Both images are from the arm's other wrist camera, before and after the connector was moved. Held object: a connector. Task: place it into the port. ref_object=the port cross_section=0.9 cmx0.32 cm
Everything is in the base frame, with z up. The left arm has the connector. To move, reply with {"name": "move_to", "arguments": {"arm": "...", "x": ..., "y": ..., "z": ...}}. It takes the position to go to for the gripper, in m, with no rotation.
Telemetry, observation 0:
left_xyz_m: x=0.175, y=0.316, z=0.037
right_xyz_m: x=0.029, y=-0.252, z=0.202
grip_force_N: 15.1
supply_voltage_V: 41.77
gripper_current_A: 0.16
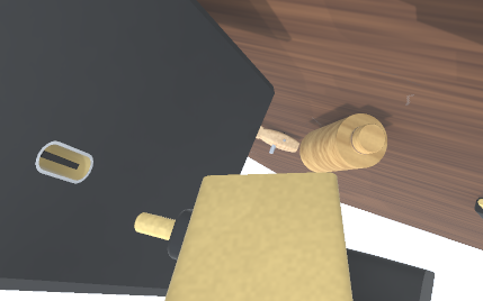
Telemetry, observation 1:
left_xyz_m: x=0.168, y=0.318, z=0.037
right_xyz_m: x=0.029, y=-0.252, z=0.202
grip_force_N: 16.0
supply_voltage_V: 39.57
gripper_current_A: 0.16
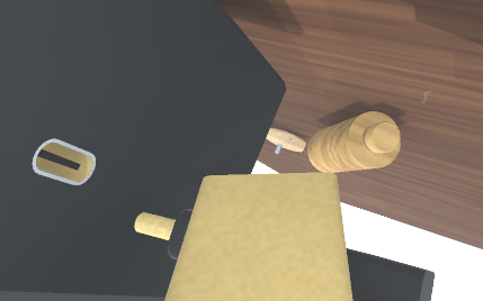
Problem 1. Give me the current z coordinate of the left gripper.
0.037 m
